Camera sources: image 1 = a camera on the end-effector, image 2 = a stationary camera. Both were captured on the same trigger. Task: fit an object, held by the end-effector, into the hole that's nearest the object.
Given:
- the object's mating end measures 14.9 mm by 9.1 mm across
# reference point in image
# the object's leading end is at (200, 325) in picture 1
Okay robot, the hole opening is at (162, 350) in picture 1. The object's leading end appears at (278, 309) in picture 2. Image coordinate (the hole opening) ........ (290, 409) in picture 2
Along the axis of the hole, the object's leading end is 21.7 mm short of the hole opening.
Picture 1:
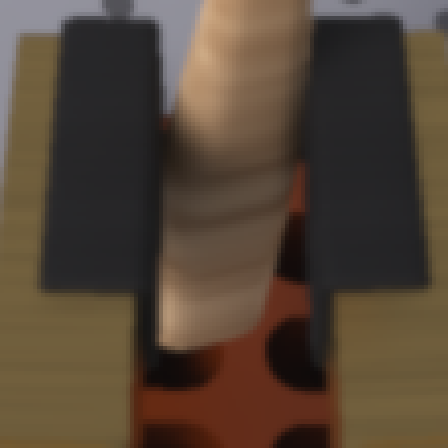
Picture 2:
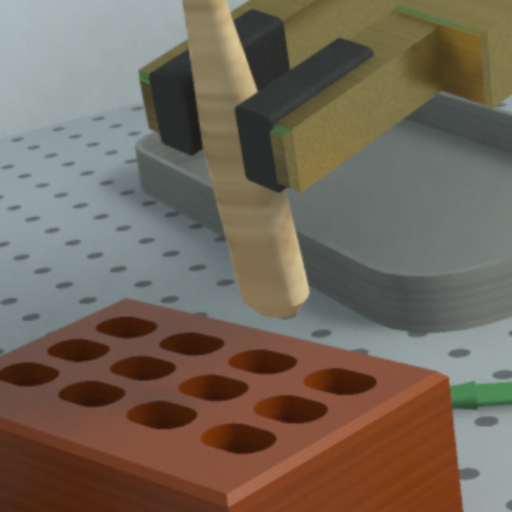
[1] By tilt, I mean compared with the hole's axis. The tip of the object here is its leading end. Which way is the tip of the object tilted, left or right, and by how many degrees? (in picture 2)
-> Right, 5 degrees
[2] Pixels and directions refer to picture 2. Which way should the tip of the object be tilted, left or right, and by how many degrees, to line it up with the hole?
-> Left, 5 degrees
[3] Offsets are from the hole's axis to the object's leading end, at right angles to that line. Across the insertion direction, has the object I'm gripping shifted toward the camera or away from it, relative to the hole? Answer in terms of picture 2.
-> It has shifted away from the camera.
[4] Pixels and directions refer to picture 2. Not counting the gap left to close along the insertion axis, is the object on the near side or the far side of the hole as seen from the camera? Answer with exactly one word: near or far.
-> far
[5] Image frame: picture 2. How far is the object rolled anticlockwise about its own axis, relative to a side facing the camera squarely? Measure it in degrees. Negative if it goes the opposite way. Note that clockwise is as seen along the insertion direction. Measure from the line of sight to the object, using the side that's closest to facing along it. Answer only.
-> -32
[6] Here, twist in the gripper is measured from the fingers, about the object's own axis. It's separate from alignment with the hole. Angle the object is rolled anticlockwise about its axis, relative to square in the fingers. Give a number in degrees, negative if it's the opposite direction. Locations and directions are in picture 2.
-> 19
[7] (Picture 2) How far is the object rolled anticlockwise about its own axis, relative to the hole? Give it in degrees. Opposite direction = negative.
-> 16
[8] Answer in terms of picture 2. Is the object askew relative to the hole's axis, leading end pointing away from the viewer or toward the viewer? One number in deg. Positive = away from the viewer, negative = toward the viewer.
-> 13
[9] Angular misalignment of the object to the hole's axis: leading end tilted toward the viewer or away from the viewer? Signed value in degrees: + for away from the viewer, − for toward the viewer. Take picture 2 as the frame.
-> 13
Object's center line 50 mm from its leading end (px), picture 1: (241, 94)
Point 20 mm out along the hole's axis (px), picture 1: (188, 315)
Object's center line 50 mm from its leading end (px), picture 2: (228, 101)
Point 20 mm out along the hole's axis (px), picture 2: (278, 321)
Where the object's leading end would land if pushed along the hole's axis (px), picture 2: (291, 404)
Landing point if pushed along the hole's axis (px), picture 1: (171, 362)
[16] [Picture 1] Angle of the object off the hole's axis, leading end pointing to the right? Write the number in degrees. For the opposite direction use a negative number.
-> 6
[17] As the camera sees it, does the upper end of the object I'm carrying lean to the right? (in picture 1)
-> No
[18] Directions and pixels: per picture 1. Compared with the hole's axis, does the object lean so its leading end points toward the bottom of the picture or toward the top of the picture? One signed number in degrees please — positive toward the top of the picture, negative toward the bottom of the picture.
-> -12
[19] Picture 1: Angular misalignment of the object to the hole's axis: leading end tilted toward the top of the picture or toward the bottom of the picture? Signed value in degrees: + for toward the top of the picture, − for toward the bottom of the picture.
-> -12
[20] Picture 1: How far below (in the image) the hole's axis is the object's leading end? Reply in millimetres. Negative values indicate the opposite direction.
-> 2
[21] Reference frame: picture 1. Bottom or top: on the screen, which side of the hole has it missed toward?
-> bottom
